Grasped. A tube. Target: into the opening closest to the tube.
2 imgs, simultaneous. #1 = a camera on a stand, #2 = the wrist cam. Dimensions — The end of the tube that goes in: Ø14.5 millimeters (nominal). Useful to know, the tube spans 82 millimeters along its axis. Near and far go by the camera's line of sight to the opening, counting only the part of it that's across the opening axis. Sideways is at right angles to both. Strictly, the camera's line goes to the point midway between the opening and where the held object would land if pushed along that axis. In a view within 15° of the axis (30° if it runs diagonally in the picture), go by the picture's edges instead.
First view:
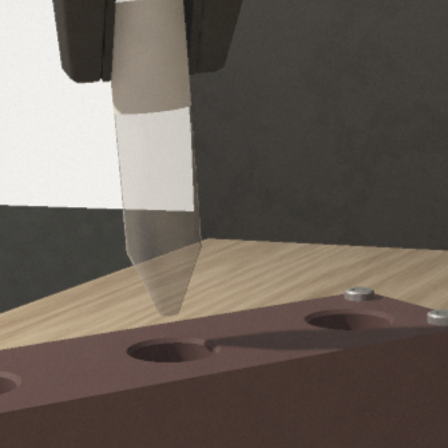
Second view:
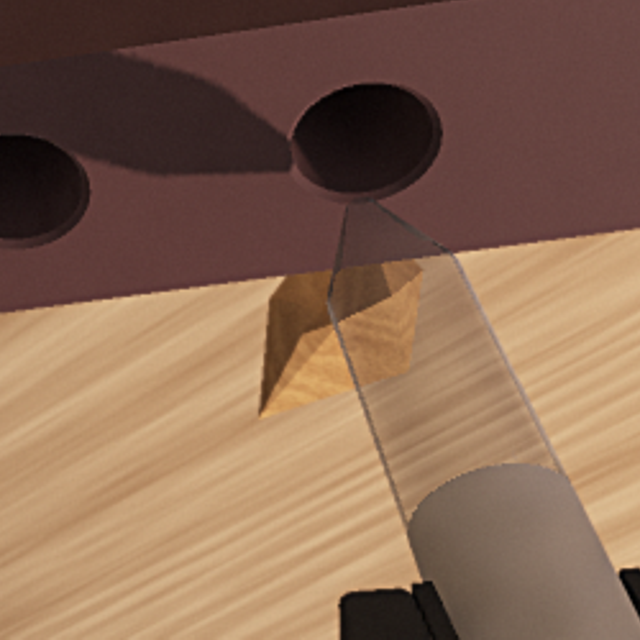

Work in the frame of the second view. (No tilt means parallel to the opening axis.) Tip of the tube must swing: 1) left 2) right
2
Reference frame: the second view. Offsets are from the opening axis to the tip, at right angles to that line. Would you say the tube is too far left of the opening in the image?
Yes
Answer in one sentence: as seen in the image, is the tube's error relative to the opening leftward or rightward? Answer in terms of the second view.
Its error is leftward.
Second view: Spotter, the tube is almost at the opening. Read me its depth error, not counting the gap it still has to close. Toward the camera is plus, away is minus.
-3.7 mm
